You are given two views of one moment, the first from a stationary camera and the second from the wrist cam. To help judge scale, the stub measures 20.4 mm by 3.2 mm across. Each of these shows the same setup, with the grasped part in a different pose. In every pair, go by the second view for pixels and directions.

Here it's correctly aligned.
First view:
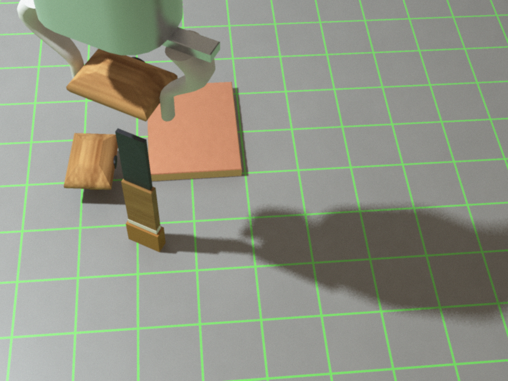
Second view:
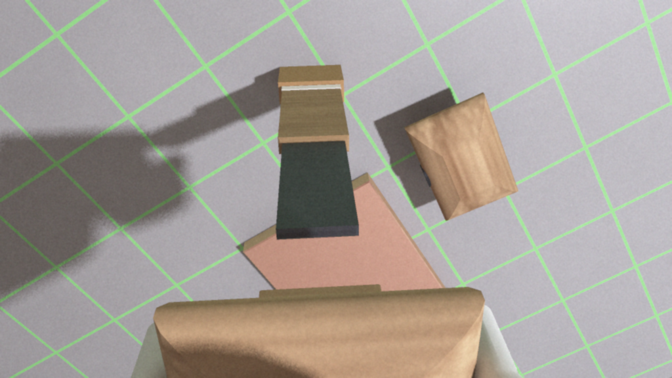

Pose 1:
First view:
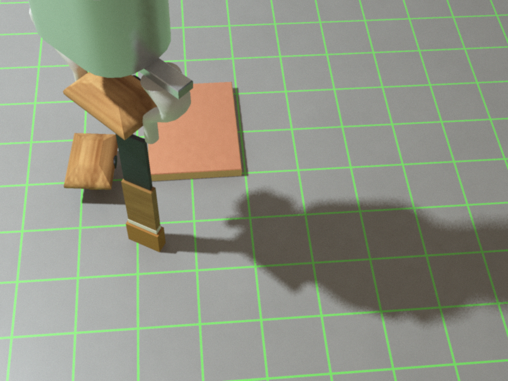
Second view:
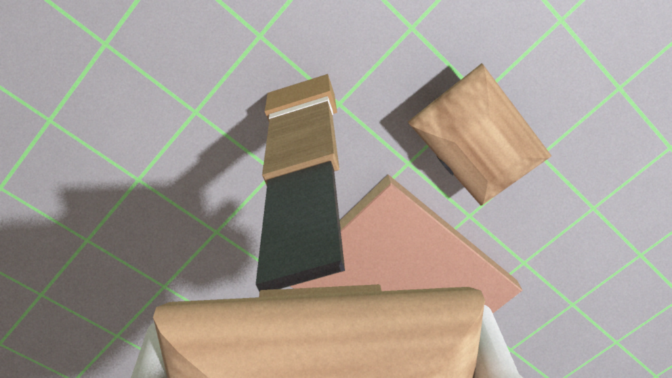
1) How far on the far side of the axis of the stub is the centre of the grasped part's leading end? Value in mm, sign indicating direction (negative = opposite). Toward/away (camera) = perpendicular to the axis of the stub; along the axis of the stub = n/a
-3.0
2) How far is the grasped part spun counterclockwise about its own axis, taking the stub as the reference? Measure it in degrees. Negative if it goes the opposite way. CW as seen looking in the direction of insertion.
-16
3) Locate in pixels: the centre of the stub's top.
(300, 279)
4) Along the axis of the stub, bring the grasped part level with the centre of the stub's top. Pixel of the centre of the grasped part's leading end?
(319, 268)
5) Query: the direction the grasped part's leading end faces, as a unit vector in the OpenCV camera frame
[-0.06, -0.48, 0.87]
